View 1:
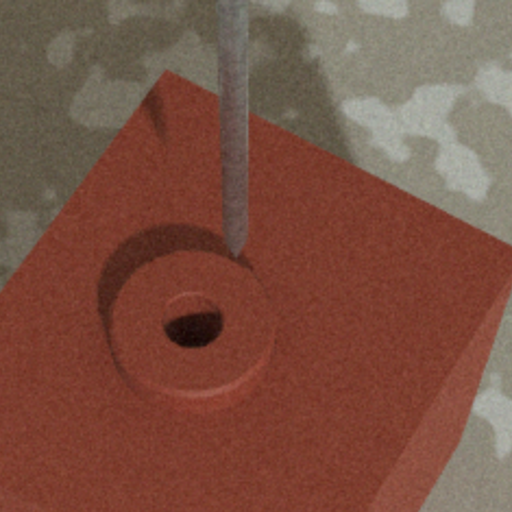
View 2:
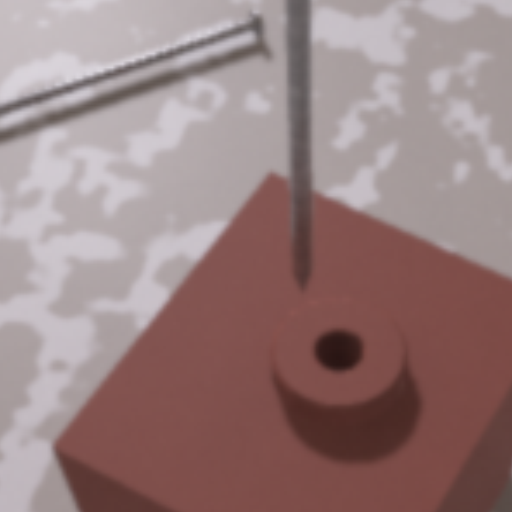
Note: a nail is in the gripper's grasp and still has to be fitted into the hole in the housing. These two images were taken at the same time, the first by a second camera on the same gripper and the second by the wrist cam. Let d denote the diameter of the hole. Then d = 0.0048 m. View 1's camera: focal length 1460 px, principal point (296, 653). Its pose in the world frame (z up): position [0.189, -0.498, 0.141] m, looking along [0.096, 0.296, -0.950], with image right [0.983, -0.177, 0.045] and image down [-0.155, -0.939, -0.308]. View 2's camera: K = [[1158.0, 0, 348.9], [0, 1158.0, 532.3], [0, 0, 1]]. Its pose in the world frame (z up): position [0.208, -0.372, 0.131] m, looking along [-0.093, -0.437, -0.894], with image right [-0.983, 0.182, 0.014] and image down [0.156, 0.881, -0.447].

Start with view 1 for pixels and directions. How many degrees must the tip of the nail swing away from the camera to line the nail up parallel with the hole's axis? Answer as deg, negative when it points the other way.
-2
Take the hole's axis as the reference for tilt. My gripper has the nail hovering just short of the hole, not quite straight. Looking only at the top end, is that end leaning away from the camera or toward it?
Toward the camera.
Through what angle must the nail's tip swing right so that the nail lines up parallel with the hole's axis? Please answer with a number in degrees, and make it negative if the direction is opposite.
-1
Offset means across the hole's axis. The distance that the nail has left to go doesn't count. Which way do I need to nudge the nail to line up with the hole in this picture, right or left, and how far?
Left, 3.4 mm
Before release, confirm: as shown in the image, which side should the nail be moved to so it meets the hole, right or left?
Left
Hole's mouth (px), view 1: (192, 320)
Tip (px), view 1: (235, 256)
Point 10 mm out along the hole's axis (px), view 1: (189, 247)
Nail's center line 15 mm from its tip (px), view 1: (234, 130)
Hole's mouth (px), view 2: (339, 350)
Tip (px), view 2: (302, 290)
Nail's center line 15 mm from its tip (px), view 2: (300, 163)
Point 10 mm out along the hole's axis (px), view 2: (340, 284)
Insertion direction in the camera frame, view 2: [-0.01, 0.45, 0.89]
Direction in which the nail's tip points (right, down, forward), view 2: [-0.03, 0.48, 0.88]
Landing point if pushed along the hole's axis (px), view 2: (304, 350)
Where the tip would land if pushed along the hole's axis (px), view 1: (235, 320)
